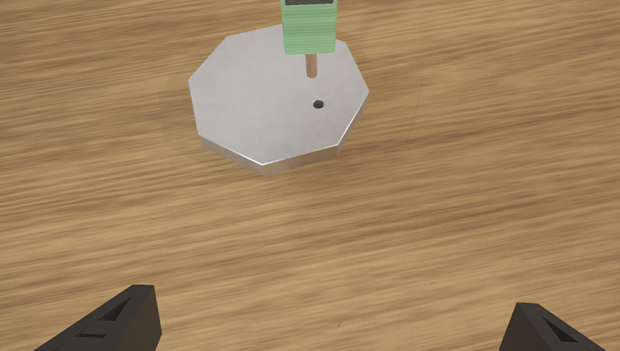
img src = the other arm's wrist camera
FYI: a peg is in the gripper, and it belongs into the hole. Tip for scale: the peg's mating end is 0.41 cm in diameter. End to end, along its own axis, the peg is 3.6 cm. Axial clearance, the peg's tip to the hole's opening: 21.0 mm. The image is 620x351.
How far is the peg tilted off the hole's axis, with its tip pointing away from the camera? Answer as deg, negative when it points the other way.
-4
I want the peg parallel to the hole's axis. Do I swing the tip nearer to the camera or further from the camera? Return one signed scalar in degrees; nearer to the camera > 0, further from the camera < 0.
-4
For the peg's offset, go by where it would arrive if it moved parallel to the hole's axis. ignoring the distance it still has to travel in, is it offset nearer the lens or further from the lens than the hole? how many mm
nearer the lens, 3.0 mm
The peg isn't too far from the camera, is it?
No, it isn't.
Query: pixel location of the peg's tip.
(311, 74)
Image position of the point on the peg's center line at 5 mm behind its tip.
(311, 64)
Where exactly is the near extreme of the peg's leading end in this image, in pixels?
(312, 78)
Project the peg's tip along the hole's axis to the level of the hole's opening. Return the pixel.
(312, 109)
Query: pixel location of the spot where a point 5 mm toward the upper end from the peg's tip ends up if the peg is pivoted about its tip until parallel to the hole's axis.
(311, 65)
